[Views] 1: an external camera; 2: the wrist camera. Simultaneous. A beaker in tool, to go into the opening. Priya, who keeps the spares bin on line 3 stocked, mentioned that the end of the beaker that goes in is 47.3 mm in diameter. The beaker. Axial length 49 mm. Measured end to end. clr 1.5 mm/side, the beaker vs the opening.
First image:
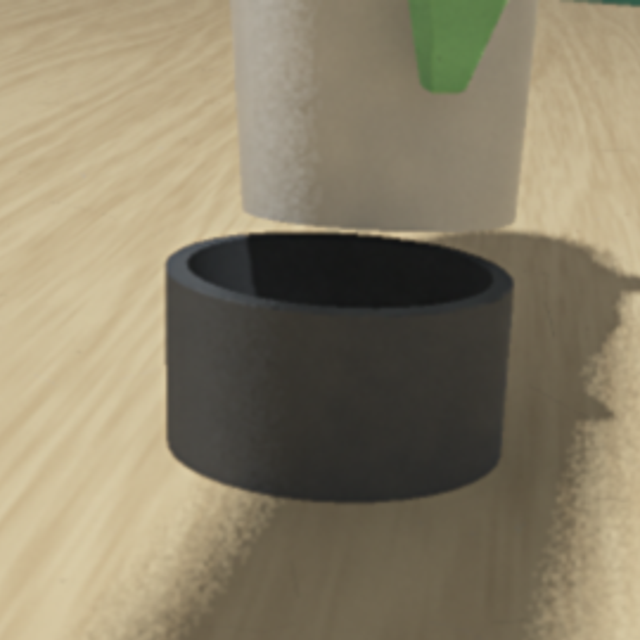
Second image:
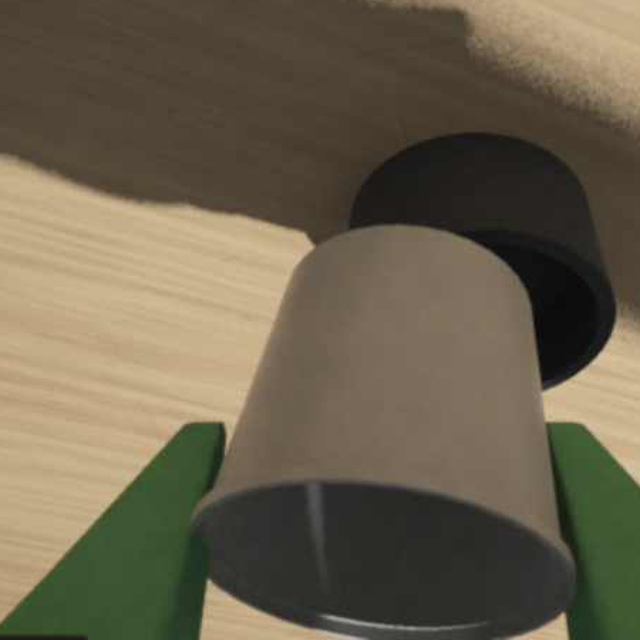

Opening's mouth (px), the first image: (341, 268)
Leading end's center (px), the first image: (379, 213)
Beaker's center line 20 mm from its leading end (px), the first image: (382, 93)
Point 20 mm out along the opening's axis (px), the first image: (346, 144)
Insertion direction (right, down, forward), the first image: [-0.08, 0.91, 0.40]
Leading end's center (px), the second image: (406, 315)
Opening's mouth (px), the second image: (476, 328)
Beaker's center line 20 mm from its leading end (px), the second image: (396, 404)
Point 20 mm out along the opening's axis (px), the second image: (483, 412)
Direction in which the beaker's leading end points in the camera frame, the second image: [0.11, -0.66, 0.74]
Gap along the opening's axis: 6 mm
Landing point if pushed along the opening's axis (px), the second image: (406, 292)
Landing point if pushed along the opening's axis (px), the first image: (378, 247)
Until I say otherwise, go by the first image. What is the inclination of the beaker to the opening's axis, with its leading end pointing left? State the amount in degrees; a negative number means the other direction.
-1
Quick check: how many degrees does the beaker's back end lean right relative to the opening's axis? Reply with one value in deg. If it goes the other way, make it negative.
-1
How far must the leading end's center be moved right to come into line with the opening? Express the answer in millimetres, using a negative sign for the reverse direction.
-6
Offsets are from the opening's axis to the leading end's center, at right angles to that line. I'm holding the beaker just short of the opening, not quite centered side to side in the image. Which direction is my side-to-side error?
Rightward.
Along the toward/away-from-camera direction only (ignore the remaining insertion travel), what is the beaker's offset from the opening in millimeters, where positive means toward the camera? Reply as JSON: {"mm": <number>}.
{"mm": -17}
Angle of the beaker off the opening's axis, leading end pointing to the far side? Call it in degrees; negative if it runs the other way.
-5
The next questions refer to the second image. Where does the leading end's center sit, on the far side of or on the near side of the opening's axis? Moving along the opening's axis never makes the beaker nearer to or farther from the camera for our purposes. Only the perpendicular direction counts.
Near side
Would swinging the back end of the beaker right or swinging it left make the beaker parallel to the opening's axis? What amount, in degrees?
5 degrees right
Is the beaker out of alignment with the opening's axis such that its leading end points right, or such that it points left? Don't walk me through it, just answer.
Right
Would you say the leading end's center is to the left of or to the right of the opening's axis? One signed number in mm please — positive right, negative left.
-14
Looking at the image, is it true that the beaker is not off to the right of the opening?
Yes
